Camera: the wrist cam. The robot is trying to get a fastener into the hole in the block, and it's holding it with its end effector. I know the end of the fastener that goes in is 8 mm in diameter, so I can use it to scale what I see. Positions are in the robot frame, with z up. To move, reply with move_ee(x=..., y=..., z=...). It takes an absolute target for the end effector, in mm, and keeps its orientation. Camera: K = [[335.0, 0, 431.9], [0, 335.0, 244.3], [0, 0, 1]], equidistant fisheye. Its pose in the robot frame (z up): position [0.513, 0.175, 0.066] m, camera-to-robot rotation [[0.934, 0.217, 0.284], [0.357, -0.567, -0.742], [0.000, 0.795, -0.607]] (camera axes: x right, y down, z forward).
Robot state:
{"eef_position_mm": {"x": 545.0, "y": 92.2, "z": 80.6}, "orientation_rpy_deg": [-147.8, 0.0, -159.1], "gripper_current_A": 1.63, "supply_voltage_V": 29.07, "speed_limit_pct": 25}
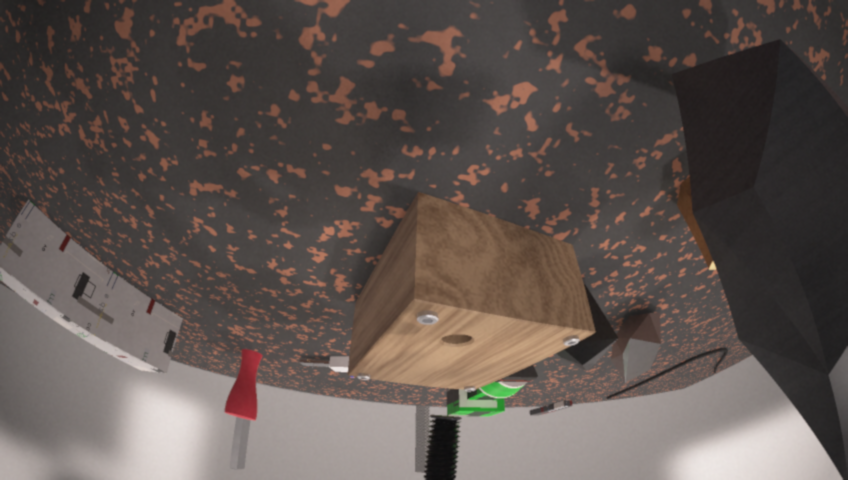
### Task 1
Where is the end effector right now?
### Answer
{"x": 545.0, "y": 92.2, "z": 80.6}
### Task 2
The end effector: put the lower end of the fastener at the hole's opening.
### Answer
move_ee(x=549.8, y=89.4, z=59.1)
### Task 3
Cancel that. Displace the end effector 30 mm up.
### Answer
move_ee(x=545.0, y=92.2, z=110.6)
